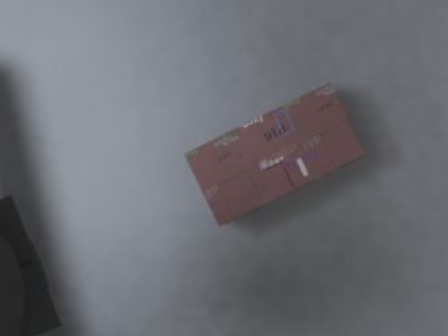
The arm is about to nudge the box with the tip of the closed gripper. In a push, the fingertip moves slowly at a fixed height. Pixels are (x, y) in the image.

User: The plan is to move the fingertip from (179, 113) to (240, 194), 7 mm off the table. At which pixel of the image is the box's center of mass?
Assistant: (277, 154)

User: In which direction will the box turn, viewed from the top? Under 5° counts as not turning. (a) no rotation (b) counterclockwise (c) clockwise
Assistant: b
